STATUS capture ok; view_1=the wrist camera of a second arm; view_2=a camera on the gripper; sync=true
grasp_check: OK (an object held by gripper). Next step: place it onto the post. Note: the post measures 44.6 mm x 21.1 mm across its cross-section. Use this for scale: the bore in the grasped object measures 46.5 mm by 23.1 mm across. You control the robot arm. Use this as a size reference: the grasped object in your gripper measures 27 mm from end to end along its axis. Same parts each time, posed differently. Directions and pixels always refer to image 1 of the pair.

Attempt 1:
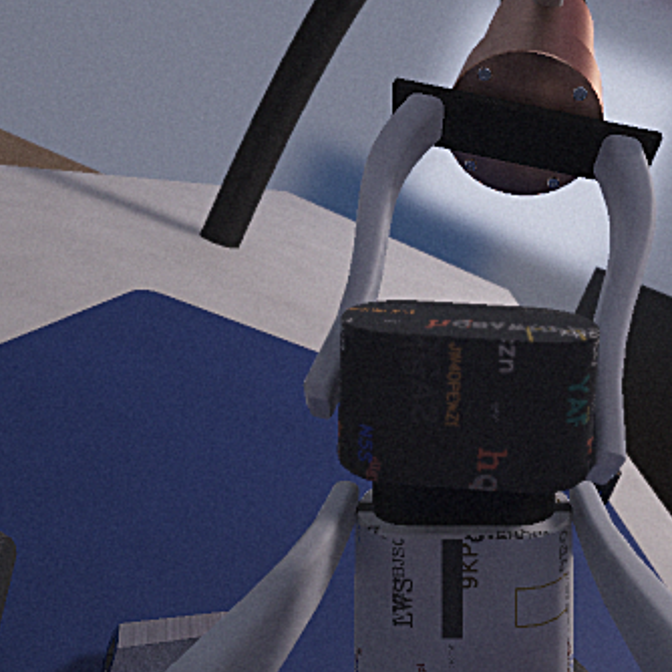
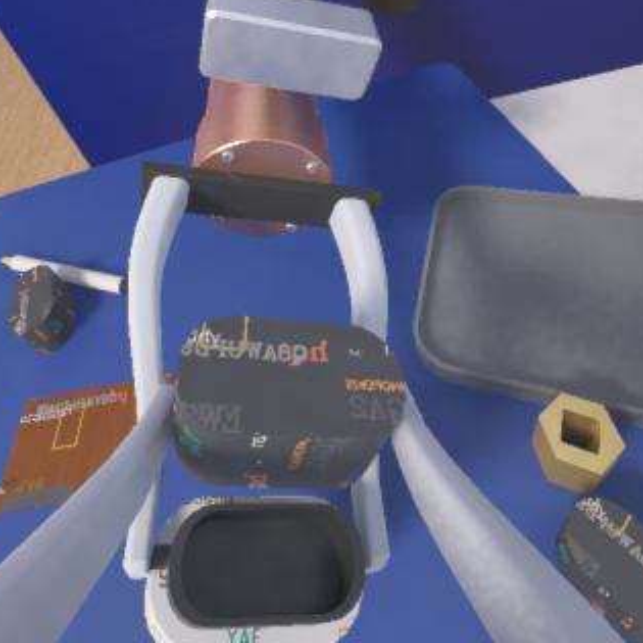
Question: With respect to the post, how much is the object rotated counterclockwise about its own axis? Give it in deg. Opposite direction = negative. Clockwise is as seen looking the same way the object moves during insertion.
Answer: -1.9

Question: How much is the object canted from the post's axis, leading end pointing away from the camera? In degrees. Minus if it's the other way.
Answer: 7.2

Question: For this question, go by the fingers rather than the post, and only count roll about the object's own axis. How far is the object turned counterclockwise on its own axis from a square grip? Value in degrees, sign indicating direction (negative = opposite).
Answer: 1.4

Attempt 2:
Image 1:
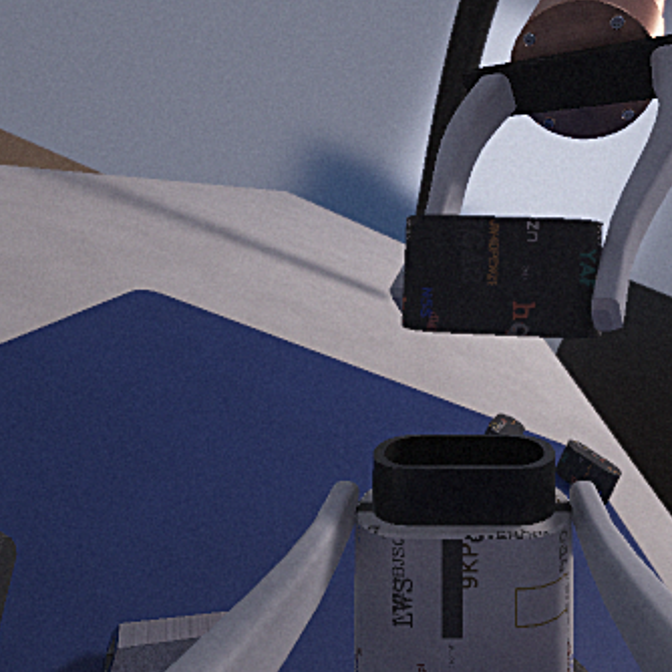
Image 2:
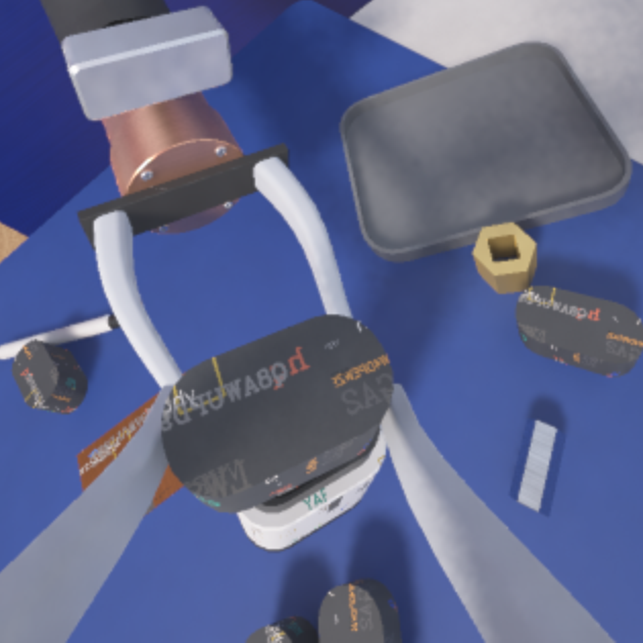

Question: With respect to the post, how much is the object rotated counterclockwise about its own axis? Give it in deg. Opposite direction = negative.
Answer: -4.0

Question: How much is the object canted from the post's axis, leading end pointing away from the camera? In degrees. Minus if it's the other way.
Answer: -1.8

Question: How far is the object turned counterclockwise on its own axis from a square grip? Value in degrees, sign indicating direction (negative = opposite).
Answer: 21.9

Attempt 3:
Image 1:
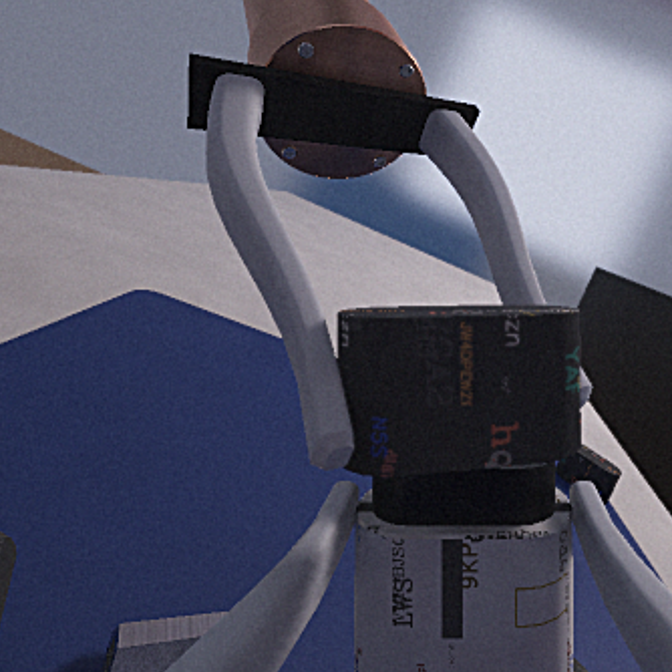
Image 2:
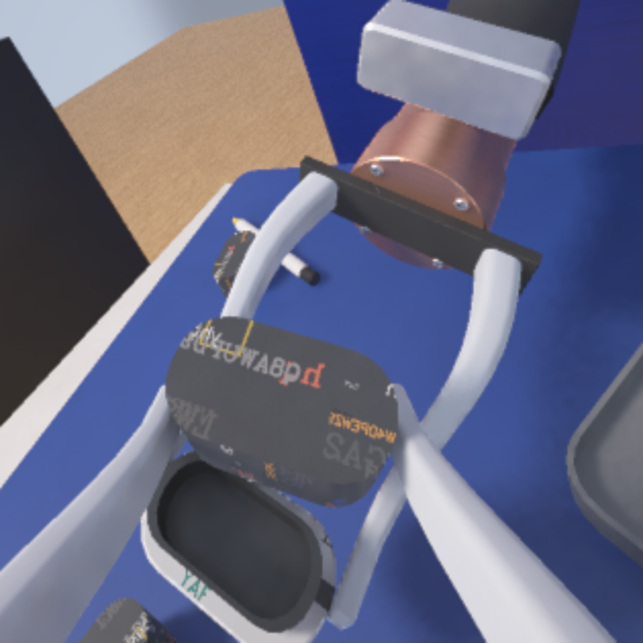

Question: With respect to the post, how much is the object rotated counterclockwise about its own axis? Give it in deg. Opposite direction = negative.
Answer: 13.4

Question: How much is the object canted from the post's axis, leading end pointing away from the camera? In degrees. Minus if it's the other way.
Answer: -1.7

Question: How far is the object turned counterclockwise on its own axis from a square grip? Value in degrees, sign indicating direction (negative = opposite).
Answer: -17.1
